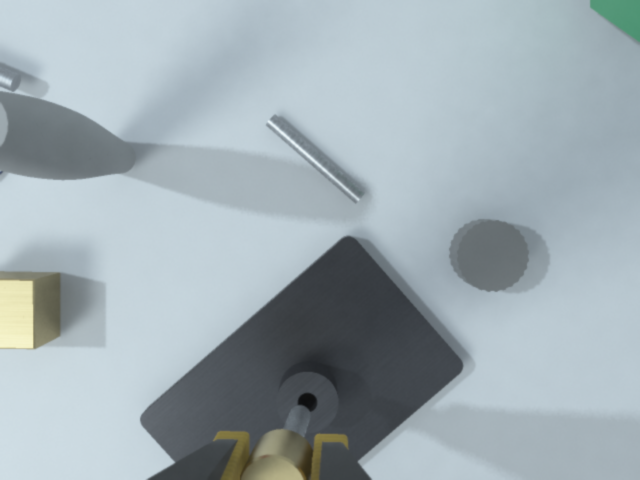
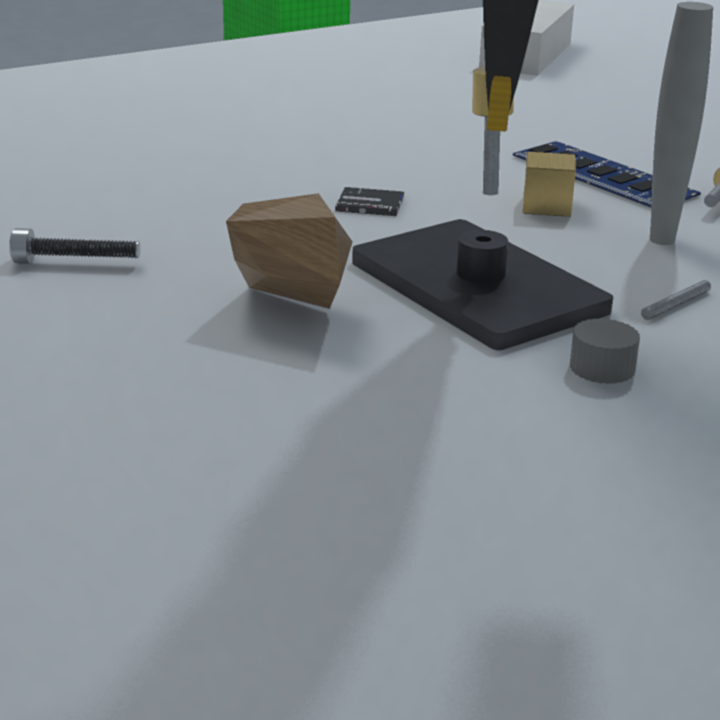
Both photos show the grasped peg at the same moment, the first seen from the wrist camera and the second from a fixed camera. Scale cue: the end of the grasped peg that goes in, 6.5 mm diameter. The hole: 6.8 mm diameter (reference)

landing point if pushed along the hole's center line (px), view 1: x=301, y=397

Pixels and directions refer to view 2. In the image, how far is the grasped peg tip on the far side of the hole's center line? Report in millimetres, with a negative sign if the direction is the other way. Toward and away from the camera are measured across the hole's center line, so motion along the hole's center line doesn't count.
2
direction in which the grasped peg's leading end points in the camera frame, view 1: [0.10, -0.10, 0.99]
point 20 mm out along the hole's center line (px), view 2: x=486, y=193

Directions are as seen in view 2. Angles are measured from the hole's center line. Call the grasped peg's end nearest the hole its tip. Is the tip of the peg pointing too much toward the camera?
Yes
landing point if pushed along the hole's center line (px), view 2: x=487, y=237
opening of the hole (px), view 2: x=483, y=239
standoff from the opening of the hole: 20 mm

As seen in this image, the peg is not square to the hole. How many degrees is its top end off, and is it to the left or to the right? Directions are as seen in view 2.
2 degrees, to the left

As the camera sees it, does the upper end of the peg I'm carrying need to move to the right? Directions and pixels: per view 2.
Yes
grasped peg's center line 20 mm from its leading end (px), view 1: x=290, y=440
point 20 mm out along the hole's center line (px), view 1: x=306, y=421
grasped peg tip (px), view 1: x=299, y=415
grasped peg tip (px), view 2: x=490, y=193
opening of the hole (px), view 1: x=307, y=402

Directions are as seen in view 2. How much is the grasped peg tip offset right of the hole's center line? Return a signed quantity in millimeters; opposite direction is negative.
2

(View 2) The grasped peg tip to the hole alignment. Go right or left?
left
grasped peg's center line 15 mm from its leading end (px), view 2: x=491, y=157
